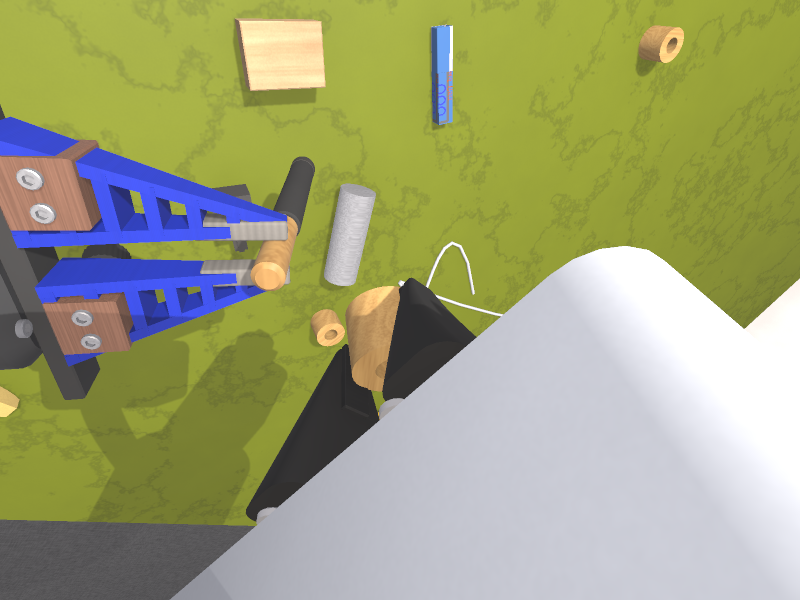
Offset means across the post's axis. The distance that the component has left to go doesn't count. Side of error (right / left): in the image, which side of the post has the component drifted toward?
Right

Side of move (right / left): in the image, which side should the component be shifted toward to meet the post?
Left

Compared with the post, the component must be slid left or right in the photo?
Left

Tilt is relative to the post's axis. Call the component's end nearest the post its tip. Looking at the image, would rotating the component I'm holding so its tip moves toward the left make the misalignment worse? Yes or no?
Yes

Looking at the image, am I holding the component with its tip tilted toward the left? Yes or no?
Yes

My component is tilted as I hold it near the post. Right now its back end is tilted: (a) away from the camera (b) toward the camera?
a

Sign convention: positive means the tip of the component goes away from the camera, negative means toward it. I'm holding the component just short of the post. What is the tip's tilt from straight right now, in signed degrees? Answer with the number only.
-15

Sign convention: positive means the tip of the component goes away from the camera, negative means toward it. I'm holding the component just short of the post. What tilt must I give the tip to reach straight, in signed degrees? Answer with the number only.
15

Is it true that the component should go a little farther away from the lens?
No

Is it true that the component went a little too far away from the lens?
Yes
